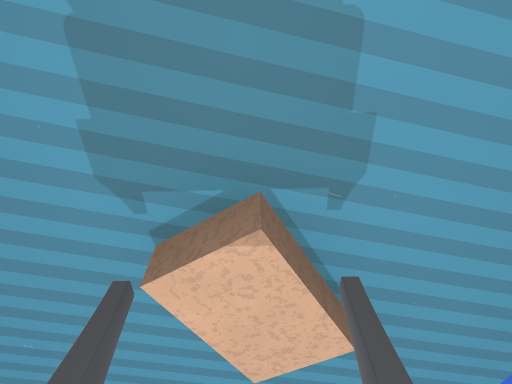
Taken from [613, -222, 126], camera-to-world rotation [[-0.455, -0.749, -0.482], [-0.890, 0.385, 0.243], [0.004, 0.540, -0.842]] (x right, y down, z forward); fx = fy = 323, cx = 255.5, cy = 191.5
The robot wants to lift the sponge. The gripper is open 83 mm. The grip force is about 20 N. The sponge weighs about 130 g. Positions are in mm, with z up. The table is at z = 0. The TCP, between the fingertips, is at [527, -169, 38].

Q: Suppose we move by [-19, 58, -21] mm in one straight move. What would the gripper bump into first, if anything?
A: The sponge

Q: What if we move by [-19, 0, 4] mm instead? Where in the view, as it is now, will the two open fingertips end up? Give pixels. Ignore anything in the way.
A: [158, 322] and [357, 319]

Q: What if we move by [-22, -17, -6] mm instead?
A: [199, 296] and [390, 292]

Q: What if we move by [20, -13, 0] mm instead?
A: [125, 242] and [356, 237]

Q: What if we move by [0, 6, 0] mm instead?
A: [119, 292] and [325, 288]

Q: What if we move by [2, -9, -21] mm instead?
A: [160, 240] and [347, 236]
